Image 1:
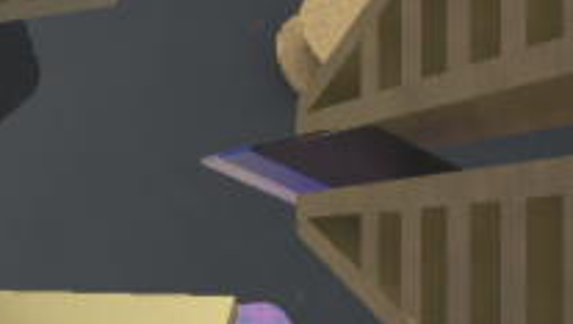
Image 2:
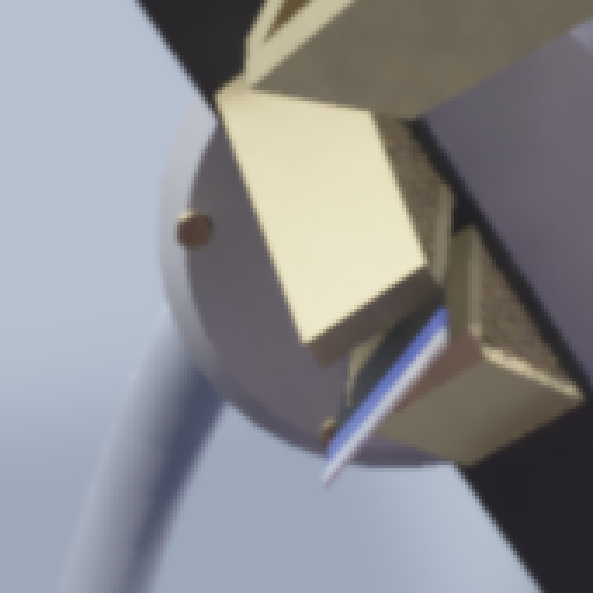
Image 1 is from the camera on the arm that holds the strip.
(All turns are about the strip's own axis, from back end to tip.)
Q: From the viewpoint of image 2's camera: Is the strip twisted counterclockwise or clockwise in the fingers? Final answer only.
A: Counterclockwise

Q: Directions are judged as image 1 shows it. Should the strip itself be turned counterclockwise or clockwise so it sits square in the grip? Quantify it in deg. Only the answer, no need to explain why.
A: Counterclockwise, 20°

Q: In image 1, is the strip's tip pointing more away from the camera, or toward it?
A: Away
